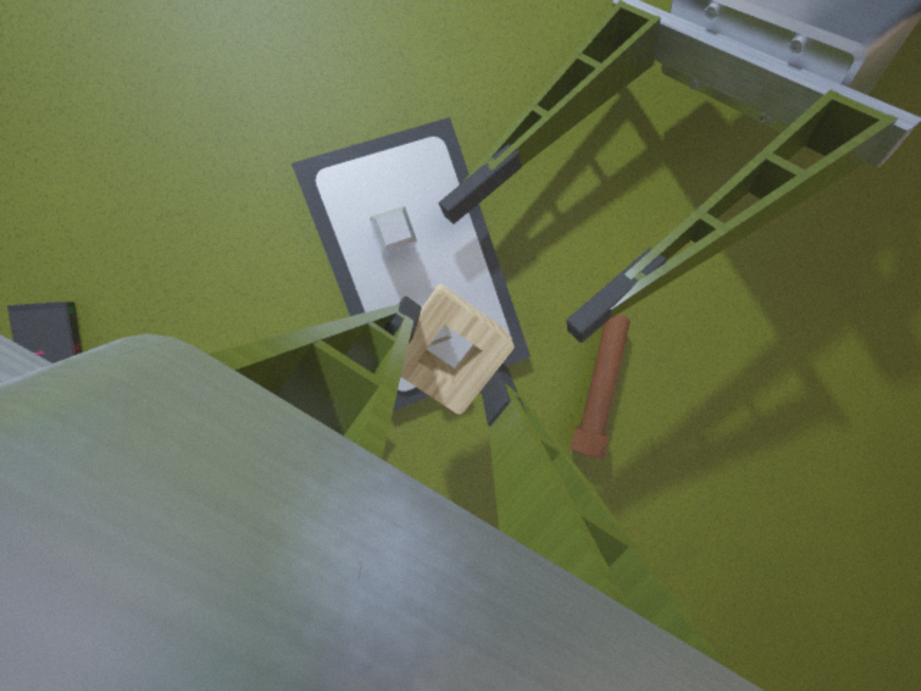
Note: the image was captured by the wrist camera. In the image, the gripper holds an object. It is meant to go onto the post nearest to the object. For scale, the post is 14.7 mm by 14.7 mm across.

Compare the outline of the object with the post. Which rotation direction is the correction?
Clockwise
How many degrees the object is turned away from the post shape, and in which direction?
35° counterclockwise
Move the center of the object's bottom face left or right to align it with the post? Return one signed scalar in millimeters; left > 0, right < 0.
4.6
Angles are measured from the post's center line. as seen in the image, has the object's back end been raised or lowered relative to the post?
it's been lowered.
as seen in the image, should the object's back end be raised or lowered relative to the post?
it should be raised.
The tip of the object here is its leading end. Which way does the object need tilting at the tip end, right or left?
Left
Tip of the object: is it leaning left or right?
Right.
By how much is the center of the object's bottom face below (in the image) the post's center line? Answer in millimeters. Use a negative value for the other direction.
4.3
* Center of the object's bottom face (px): [449, 340]
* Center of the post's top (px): [430, 327]
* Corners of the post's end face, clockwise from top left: [413, 319], [438, 310], [447, 335], [422, 344]
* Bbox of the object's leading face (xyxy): [391, 282, 508, 394]
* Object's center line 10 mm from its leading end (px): [450, 348]
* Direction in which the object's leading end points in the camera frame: [-0.03, -0.28, 0.96]
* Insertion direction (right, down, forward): [-0.18, -0.06, 0.98]
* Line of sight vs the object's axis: 16°
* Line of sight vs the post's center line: 7°
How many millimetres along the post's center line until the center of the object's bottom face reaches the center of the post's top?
Can't tell exactly when looking along the axis: probably 15 to 33 mm. A side view would help.
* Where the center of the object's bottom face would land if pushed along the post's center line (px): [441, 338]
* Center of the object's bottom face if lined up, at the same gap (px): [437, 328]
